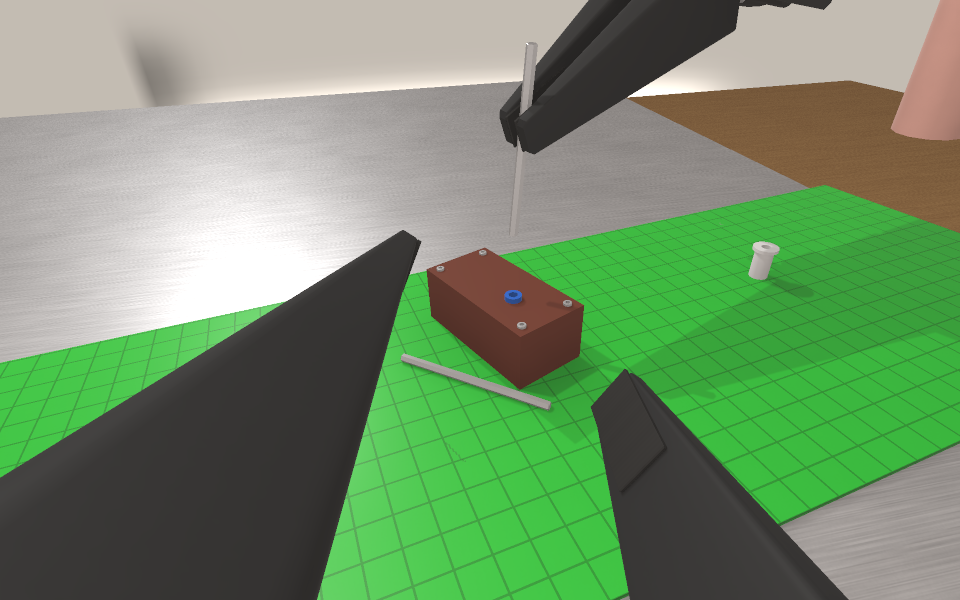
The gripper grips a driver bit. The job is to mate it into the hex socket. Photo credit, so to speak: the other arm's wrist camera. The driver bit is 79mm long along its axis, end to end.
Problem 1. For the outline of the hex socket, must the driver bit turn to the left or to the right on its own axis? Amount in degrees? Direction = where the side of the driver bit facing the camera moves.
Hard to tell from this view: somewhere between 41° left and 8° right. A closer look or another angle would help.
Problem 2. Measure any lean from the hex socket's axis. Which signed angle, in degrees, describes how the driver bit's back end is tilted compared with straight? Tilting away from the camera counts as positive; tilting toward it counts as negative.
-8°
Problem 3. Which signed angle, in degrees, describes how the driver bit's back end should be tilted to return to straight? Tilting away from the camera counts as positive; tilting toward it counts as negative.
+8°
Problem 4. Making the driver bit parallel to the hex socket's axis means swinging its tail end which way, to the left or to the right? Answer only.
Left
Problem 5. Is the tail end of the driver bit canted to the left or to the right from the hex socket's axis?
Right
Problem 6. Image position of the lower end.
(513, 234)
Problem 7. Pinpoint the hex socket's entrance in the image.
(513, 294)
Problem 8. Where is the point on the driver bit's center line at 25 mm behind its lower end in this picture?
(518, 184)
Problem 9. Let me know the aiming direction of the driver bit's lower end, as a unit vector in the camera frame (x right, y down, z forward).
[-0.04, 0.75, 0.66]
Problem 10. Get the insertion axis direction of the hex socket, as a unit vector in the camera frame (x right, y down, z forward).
[0.03, 0.84, 0.54]
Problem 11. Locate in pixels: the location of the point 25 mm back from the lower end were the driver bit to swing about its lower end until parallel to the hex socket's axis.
(513, 180)
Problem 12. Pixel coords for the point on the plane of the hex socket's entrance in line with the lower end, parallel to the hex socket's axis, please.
(513, 294)
